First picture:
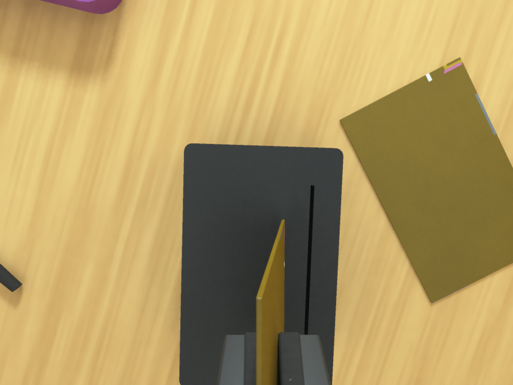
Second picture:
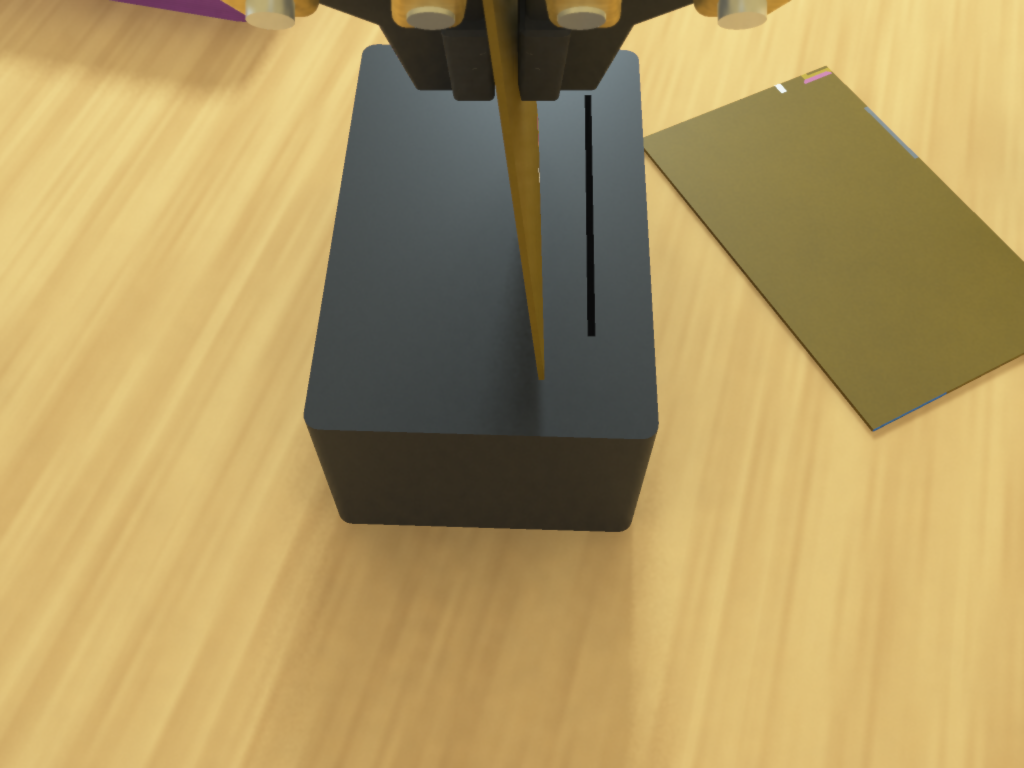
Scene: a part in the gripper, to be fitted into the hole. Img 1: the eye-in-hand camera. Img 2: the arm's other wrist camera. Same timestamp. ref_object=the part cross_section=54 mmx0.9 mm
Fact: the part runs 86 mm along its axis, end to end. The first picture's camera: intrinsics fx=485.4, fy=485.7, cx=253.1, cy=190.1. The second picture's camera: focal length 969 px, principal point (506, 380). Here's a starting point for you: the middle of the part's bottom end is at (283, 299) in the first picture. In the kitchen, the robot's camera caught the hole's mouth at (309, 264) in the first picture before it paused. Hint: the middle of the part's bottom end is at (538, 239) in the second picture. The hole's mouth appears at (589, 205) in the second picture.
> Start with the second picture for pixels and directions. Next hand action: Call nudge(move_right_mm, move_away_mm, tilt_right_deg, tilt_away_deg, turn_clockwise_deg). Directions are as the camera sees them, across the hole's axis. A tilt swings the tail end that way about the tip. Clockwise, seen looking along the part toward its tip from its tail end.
nudge(8.1, 11.6, 6, 0, 2)
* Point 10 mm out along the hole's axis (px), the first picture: (312, 272)
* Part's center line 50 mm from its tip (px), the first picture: (273, 364)
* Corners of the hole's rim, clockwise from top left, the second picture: (584, 98), (591, 99), (595, 331), (587, 330)
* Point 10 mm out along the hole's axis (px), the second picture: (594, 164)
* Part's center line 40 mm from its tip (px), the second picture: (514, 39)
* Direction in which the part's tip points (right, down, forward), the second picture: [0.10, 0.52, 0.85]
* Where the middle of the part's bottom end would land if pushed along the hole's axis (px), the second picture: (537, 255)
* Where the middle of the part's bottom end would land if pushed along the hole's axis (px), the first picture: (282, 295)
